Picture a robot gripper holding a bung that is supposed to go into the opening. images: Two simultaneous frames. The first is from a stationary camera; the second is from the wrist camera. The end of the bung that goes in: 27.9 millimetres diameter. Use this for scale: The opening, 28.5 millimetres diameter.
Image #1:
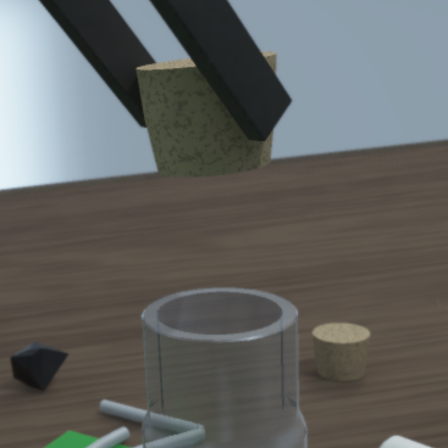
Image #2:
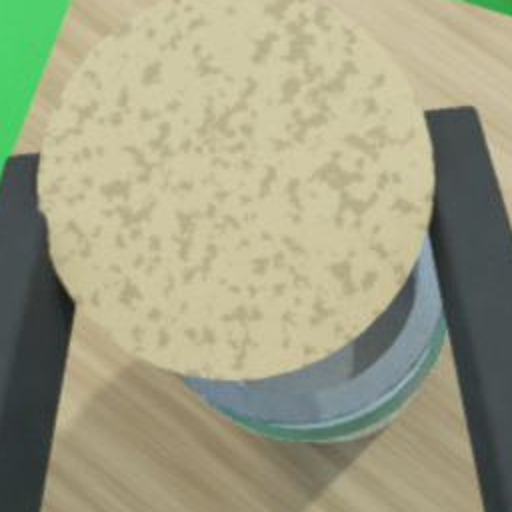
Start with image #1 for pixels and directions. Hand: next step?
Swing the bung's top 2.3 deg to the right, pivoting on its bottom. Then push it straight in.
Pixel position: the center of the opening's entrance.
(218, 311)
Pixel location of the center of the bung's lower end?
(213, 165)
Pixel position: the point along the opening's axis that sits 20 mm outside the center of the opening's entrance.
(215, 227)
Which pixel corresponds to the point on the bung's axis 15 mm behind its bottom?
(208, 97)
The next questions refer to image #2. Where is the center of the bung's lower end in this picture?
(267, 218)
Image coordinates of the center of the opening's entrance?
(291, 265)
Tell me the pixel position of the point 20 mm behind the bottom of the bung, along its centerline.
(237, 184)
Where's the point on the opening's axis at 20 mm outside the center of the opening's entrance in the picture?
(278, 241)
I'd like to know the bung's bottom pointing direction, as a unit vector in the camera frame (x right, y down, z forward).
[0.13, 0.17, 0.98]
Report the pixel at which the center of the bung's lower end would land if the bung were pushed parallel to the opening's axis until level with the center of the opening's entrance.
(291, 264)
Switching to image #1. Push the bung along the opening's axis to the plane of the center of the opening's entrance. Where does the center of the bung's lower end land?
(219, 311)
